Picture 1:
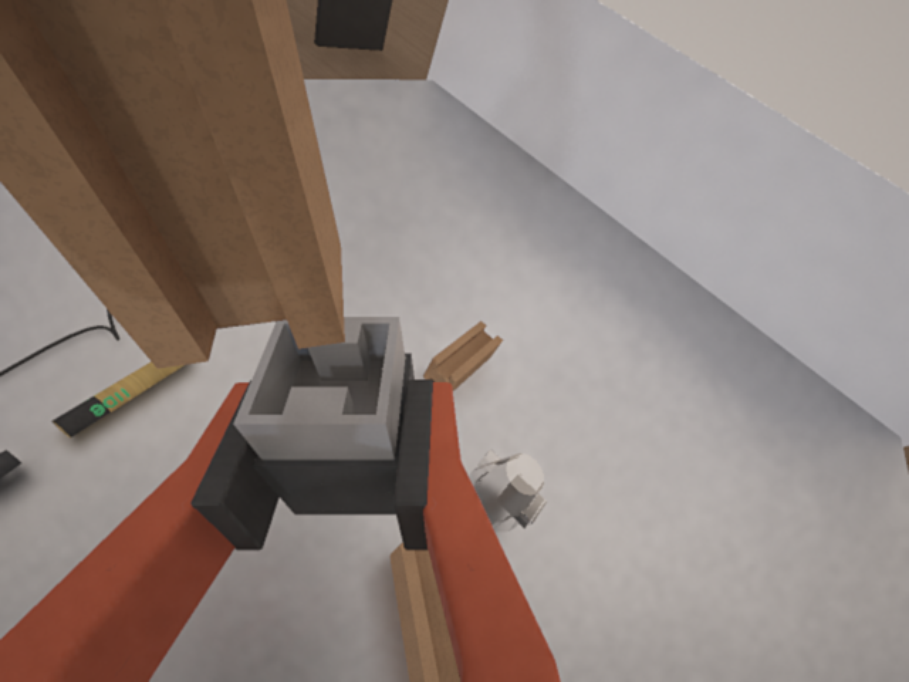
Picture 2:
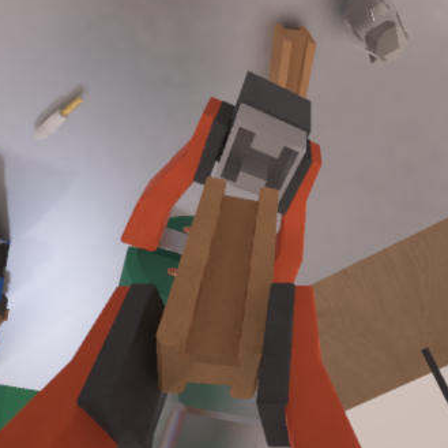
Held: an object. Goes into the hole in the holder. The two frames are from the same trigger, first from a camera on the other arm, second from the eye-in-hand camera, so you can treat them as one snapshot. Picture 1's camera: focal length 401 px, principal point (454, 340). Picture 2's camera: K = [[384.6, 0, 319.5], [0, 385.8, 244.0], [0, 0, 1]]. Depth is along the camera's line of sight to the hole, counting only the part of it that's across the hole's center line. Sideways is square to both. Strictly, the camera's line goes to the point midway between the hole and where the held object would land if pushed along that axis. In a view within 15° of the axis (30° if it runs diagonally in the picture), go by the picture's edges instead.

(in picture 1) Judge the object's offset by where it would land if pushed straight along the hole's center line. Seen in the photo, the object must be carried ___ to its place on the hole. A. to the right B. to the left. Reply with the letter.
A

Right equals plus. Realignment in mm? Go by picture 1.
5.2 mm

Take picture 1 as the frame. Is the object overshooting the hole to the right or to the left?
left

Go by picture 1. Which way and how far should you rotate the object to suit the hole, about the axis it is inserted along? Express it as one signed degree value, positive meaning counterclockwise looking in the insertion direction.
-12°

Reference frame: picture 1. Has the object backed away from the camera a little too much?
No

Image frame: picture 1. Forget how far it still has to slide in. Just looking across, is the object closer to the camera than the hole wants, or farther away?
closer

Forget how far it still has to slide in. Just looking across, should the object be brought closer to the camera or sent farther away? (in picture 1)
farther away

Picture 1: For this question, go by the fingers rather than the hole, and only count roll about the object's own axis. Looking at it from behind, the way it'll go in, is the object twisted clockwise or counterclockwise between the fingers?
clockwise
